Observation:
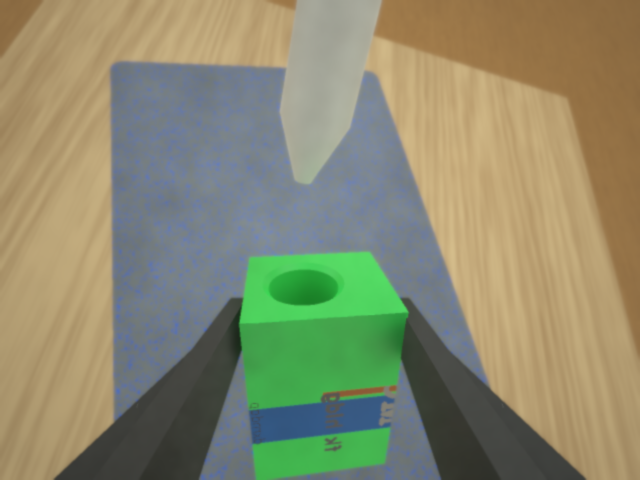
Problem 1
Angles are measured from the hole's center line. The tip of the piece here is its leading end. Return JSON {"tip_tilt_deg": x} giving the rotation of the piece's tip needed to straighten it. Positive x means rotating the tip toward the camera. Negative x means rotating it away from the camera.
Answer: {"tip_tilt_deg": 3}
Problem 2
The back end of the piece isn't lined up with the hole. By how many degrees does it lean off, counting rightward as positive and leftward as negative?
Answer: +12°
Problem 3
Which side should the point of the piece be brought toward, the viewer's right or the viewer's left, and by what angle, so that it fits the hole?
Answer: The viewer's right, 12°
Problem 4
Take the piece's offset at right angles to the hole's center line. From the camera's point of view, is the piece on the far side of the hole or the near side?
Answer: The far side
